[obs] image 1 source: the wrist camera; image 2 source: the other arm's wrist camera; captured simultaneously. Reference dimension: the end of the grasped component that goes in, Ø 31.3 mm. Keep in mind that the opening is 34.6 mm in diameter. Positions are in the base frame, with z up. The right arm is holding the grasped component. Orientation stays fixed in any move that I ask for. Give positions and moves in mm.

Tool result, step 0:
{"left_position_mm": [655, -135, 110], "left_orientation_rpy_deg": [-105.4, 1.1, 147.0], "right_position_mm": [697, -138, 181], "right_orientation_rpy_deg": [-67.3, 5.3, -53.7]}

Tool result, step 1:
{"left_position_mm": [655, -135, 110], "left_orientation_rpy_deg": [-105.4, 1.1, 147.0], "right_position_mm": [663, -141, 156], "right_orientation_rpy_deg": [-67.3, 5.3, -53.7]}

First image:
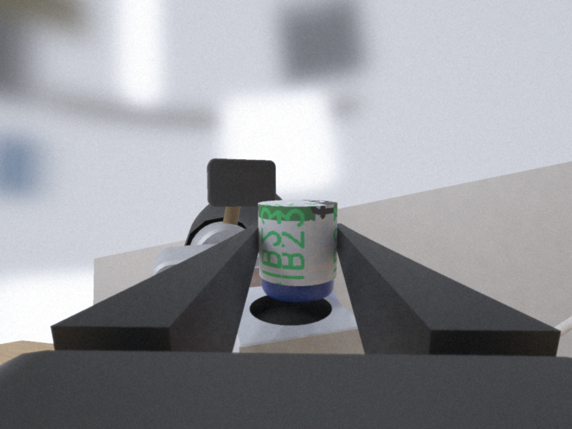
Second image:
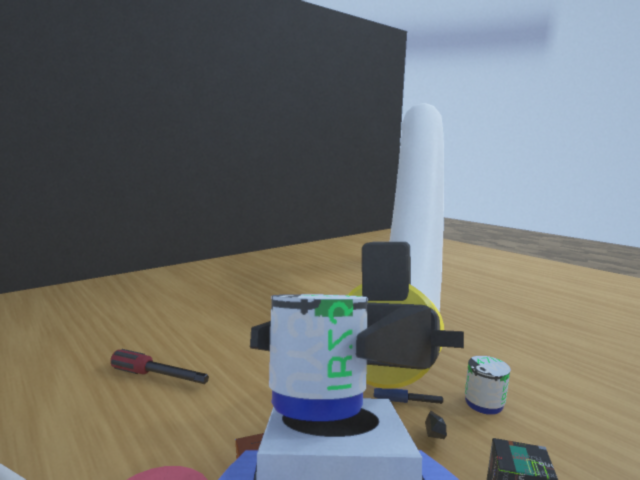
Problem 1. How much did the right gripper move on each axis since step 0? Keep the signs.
[-34, -3, -25]
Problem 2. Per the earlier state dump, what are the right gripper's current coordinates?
[663, -141, 156]
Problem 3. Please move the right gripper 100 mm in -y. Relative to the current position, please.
[0, -100, 0]
